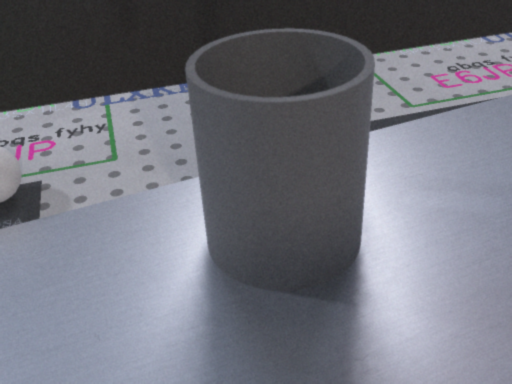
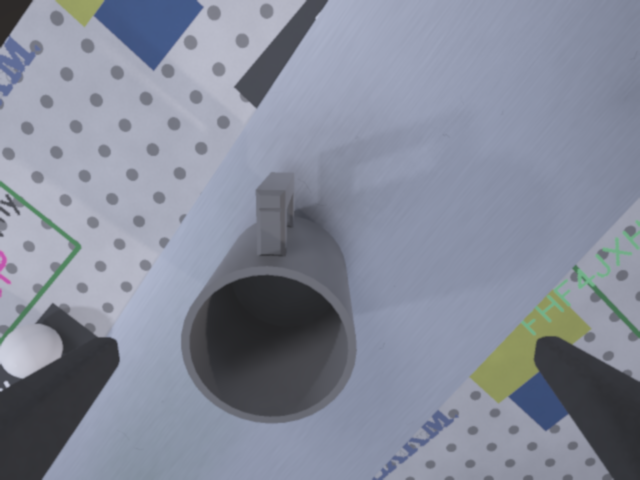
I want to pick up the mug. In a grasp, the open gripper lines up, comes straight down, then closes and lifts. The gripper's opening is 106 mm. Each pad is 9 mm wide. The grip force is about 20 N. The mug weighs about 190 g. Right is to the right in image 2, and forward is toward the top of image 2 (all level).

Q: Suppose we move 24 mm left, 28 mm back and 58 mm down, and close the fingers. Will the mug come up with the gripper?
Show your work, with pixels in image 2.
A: Open fingertips: (131, 338) and (397, 338)
Their height above the table: 92 mm
Way in: clear.
Between the pads: nothing. They close 4 mm short of it.
Answer: No
